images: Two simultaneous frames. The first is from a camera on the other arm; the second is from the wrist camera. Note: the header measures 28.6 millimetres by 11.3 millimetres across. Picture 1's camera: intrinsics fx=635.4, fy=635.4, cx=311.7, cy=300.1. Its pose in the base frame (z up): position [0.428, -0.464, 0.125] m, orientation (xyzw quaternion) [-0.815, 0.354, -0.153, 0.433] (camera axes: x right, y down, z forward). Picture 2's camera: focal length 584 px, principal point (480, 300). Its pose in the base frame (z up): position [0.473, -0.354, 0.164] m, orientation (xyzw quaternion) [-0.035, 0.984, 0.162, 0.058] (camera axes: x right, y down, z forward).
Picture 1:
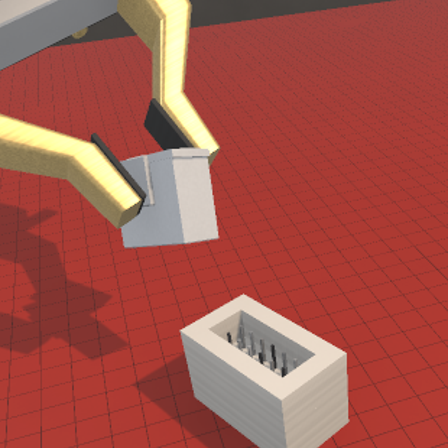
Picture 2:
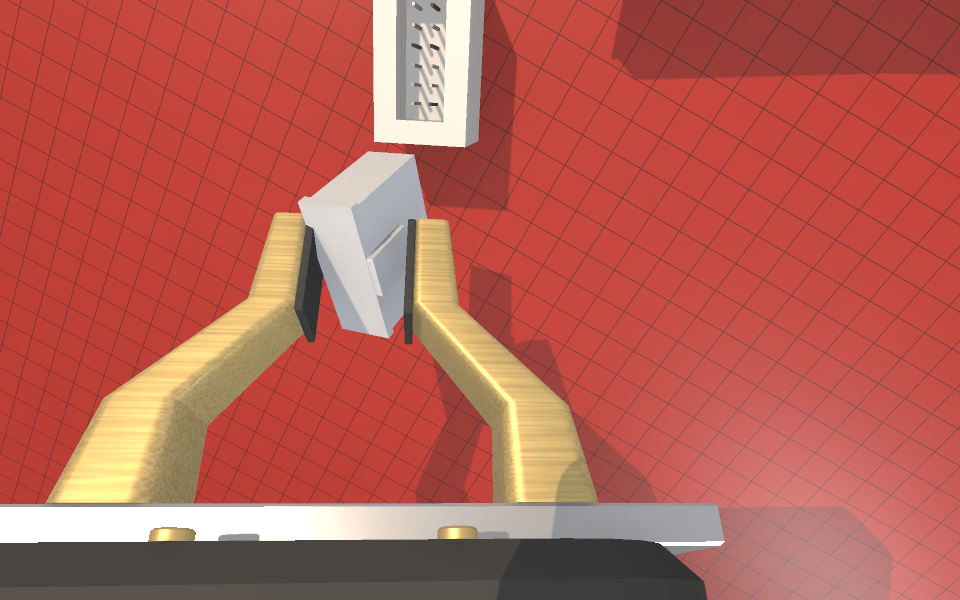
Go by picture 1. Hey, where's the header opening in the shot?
(260, 341)
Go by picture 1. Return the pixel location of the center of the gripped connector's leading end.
(170, 243)
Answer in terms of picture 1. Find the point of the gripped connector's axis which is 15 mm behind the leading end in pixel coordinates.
(161, 187)
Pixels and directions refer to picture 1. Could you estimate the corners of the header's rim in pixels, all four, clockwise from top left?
(208, 329), (241, 309), (315, 354), (282, 377)
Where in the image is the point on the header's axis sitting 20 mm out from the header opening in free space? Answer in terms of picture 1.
(251, 275)
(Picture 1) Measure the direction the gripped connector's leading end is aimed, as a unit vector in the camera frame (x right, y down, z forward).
[0.12, 0.98, 0.15]
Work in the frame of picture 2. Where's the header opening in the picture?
(420, 54)
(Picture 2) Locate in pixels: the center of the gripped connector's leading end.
(405, 213)
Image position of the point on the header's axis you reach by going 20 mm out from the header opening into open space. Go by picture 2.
(397, 46)
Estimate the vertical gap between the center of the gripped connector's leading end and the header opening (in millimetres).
17
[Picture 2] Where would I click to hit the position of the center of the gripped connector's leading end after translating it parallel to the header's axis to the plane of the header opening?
(422, 201)
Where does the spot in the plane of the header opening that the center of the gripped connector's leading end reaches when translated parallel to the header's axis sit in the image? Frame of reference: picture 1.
(181, 295)
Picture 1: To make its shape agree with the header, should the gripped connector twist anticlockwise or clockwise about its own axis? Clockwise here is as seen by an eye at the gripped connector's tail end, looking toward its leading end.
clockwise
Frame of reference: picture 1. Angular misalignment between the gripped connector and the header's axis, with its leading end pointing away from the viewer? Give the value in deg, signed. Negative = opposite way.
-26.7
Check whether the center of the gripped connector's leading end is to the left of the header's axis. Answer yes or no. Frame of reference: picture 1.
yes
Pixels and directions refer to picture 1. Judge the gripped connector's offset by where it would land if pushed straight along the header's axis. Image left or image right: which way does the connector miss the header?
Image left
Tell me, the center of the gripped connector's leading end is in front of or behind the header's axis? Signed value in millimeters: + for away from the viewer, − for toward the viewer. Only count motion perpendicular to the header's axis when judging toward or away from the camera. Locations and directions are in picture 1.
27
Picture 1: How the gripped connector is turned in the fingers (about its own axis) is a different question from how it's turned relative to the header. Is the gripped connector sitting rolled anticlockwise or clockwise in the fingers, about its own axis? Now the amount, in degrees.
13.1 deg anticlockwise
